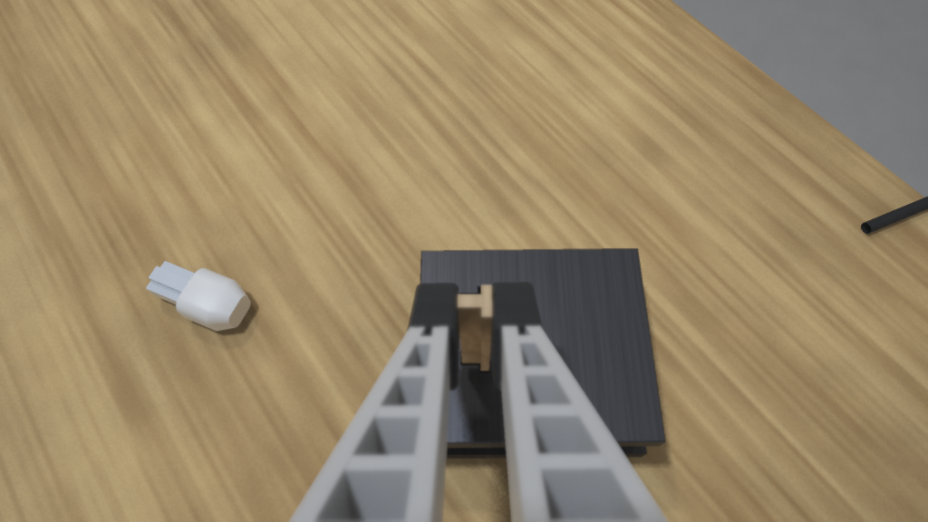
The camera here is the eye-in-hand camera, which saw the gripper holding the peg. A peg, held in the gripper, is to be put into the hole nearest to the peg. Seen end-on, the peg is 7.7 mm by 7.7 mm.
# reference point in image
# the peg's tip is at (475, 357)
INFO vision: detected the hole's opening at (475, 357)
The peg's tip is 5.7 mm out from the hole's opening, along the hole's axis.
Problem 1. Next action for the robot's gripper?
Shift the peg 1.7 mm away from the camera. Then slide it straight in.
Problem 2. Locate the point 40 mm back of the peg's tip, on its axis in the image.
(474, 306)
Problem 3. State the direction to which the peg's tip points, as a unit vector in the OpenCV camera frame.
[0.02, 0.44, 0.90]
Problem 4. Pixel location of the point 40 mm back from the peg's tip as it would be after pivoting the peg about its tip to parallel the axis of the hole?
(474, 306)
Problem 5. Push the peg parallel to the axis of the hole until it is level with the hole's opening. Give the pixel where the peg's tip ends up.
(475, 363)
